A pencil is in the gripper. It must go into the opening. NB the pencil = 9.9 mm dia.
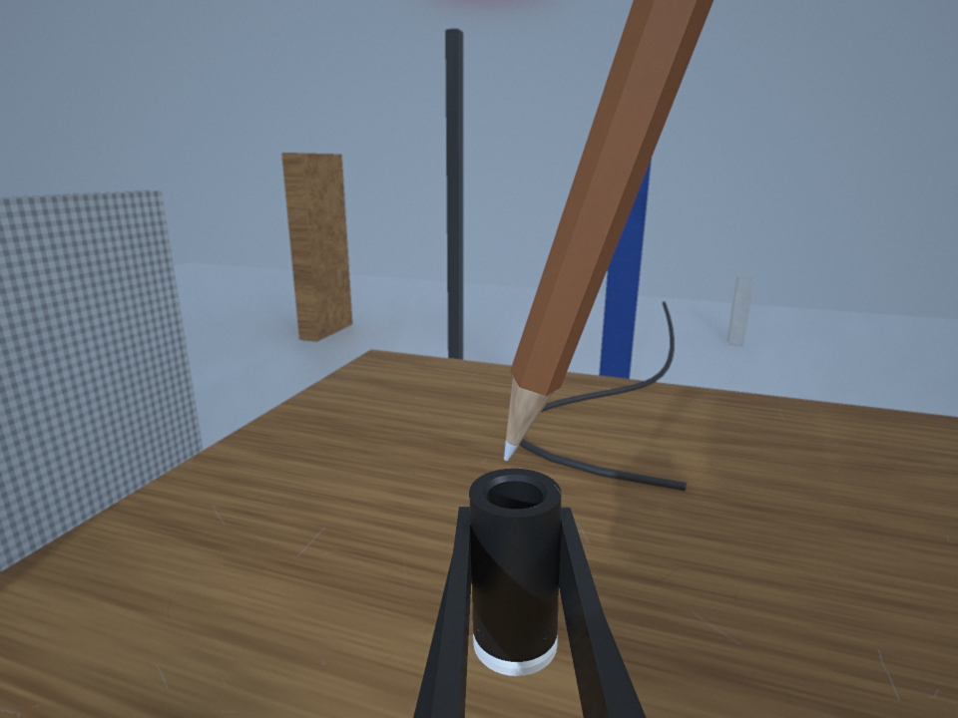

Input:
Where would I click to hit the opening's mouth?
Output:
(515, 491)
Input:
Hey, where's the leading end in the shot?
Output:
(506, 459)
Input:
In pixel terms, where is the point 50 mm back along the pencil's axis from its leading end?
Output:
(589, 228)
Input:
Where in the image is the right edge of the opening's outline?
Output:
(542, 491)
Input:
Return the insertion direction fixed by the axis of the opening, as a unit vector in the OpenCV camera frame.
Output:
[0.02, 0.95, 0.31]
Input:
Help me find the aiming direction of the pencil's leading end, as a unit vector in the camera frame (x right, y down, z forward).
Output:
[-0.24, 0.82, 0.52]
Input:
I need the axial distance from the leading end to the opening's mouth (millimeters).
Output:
2.2 mm
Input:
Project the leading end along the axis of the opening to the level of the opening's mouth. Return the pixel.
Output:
(506, 468)
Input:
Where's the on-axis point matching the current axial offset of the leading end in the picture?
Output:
(515, 480)
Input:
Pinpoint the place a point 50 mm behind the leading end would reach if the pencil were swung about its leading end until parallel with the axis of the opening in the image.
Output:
(504, 205)
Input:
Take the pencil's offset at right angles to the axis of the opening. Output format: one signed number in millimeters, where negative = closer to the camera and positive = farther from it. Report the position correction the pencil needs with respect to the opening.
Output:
-8.5
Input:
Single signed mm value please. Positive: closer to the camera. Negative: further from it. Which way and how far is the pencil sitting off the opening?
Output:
-8.5
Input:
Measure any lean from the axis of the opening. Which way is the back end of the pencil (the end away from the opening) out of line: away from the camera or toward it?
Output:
Toward it
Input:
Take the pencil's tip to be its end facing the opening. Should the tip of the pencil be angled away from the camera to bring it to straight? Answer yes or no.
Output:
no
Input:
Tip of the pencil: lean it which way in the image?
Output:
Right
